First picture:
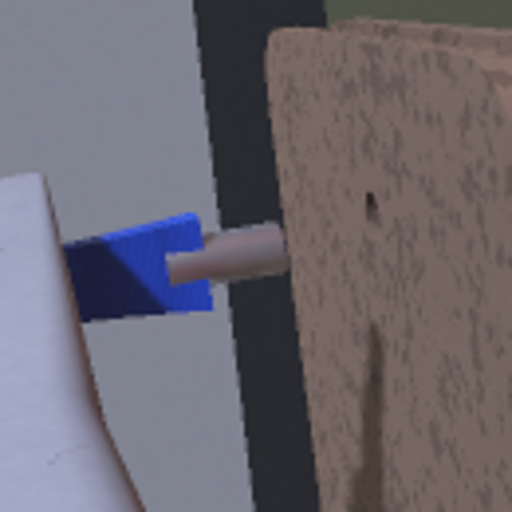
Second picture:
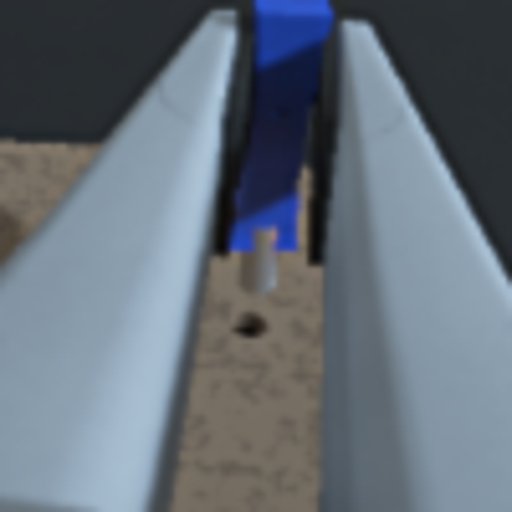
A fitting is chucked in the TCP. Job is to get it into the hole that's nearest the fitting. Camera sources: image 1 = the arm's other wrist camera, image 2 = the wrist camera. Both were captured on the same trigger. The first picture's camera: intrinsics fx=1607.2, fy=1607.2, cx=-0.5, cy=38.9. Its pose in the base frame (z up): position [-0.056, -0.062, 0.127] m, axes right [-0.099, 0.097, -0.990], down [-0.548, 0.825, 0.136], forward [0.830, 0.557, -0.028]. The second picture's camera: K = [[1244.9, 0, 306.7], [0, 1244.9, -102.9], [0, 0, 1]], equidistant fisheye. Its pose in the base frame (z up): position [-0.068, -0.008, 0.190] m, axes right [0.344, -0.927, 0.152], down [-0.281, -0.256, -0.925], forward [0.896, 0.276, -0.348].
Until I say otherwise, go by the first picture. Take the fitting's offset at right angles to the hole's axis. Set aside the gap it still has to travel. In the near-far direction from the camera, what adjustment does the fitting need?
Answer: Move it farther from the camera.
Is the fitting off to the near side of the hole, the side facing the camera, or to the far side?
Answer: near
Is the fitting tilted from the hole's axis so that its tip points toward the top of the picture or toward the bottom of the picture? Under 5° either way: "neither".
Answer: neither
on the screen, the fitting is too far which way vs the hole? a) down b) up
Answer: a
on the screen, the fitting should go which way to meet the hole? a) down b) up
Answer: b
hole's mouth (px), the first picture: (373, 220)
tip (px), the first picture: (280, 246)
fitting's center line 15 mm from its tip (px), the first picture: (89, 279)
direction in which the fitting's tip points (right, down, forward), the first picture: [0.99, -0.16, 0.04]
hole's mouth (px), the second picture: (248, 325)
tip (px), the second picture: (255, 284)
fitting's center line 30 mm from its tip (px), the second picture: (287, 47)
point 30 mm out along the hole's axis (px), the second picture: (286, 104)
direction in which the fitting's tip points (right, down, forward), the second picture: [-0.13, 0.92, 0.36]
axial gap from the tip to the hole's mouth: 7.9 mm
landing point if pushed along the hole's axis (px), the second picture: (245, 337)
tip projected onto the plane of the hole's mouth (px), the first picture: (382, 232)
